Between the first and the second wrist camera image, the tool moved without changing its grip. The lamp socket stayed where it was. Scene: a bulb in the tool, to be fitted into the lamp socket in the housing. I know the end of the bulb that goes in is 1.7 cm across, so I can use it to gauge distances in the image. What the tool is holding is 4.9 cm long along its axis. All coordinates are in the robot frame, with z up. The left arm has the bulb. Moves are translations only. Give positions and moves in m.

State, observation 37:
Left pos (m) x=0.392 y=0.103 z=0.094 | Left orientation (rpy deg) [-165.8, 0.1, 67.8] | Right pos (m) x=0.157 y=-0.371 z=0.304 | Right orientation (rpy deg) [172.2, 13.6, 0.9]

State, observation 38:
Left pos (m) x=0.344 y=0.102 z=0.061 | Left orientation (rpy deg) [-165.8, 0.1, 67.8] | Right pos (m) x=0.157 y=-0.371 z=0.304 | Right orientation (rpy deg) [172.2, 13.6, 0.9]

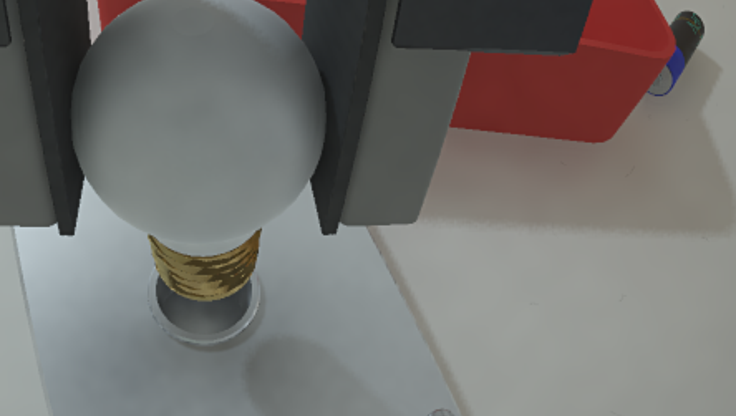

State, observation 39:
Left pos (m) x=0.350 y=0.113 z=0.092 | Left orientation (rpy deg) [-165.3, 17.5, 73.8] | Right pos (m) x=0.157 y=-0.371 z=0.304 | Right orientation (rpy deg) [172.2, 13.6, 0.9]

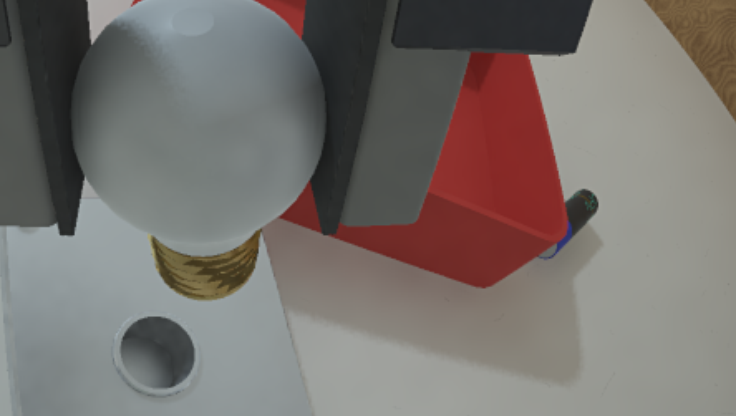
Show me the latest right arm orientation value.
[172.2, 13.6, 0.9]

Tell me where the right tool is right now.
x=0.157 y=-0.371 z=0.304

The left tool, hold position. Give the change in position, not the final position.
x=0.000 y=0.000 z=0.000
